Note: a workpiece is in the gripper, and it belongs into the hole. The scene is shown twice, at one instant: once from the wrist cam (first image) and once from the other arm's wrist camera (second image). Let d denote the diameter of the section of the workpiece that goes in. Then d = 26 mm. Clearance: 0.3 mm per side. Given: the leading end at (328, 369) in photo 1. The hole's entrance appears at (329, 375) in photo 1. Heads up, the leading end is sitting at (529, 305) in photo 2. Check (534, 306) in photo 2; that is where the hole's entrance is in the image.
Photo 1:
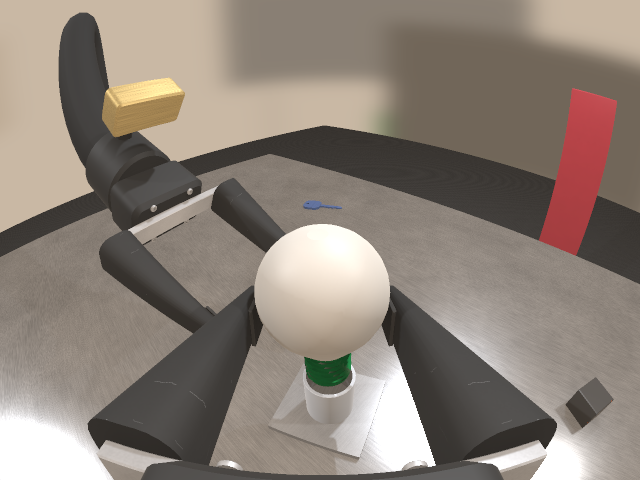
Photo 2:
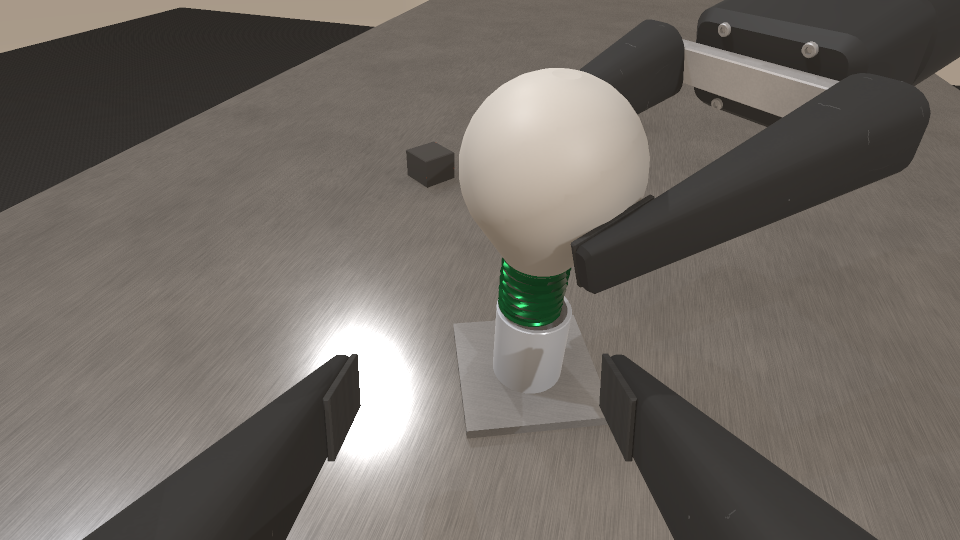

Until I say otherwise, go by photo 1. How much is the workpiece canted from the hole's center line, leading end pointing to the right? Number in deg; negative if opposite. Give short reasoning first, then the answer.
Leading end at (328, 369)
50 mm back along its center line: (323, 308)
If it were straight, that would be at (327, 307)
The difference has a component of 3.7 px to the left
At about 2.17 px/mm, that's 3.7 / 2.17 = 1.7 mm
Its top leans asin(1.7 / 50) = 2° that way, so its leading end points to the right
Final answer: 2
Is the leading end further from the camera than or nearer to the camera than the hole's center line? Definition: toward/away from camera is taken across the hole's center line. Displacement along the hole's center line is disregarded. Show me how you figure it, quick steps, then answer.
Photo 1: leading end at (328, 369), hole at (329, 375)
Photo 2: leading end at (529, 305), hole at (534, 306)
Let g be the gap along the axis, d the offset away from photo 1's camera, and s the offset to the right in photo 1
s ≈ -0.3 mm
In photo 1 it looks 3.6 mm out along the axis: 0.56 g + 0.83 d = 3.6
In photo 2 it looks 0.3 mm out along the axis: 0.74 g - 0.42 d + 0.52 s = 0.3
Solving: g = 2.2 mm, d = 2.8 mm
Final answer: further
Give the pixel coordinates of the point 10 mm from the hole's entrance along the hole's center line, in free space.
(329, 365)
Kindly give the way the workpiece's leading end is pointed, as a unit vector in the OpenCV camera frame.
[0.06, 0.86, 0.51]
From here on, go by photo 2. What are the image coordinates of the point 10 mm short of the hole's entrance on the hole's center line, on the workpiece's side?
(536, 287)
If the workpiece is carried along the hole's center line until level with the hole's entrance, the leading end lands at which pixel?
(528, 309)
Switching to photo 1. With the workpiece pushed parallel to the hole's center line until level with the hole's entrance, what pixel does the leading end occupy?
(328, 371)
